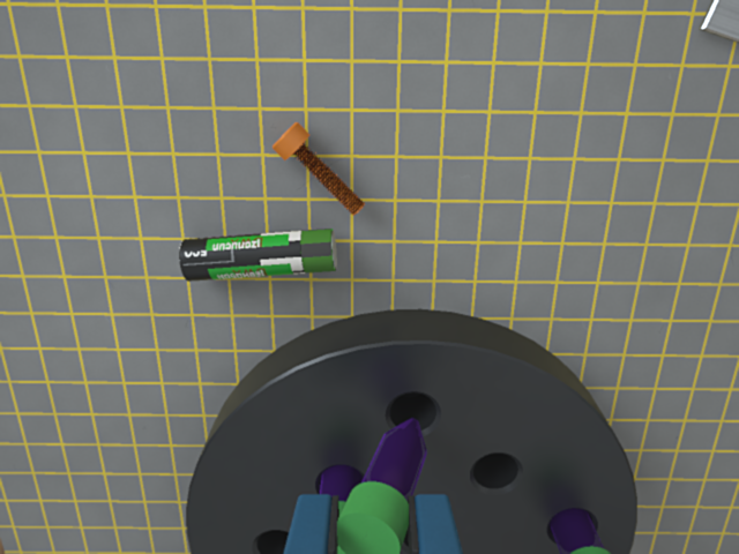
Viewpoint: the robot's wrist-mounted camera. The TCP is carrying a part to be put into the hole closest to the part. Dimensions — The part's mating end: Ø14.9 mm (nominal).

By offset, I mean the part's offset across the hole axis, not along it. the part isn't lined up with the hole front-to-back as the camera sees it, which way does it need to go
forward, toward the camera
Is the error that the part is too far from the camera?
Yes
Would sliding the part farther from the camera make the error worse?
Yes
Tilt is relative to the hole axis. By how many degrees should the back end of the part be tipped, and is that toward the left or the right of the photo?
17°, toward the right.
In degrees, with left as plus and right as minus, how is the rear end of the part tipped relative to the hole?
+17°
